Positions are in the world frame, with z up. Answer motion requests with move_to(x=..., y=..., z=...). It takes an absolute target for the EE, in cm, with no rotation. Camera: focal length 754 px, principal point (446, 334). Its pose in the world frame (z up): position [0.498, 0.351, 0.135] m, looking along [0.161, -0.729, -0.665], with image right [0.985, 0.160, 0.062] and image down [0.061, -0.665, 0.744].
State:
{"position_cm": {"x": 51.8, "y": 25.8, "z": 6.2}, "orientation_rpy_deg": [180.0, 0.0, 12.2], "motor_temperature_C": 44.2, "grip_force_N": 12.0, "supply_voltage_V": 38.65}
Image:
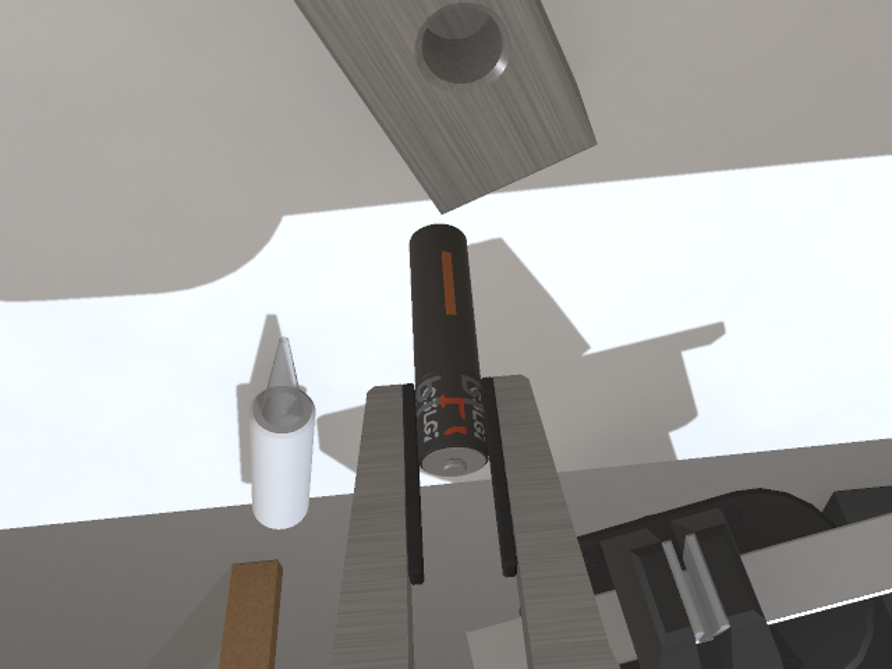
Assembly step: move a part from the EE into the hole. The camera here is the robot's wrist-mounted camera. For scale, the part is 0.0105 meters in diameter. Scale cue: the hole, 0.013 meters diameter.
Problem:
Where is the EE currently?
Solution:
{"x": 51.8, "y": 25.8, "z": 6.2}
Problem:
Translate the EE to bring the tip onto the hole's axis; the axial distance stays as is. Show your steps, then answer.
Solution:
Now at {"x": 51.8, "y": 25.8, "z": 6.2}
Move by {"x": 0.0, "y": 3.2, "z": 0.0}
x: 51.8 + 0.0 = 51.8
y: 25.8 + 3.2 = 29.0
z: 6.2 + 0.0 = 6.2
=> move_to(x=51.8, y=29.0, z=6.2)
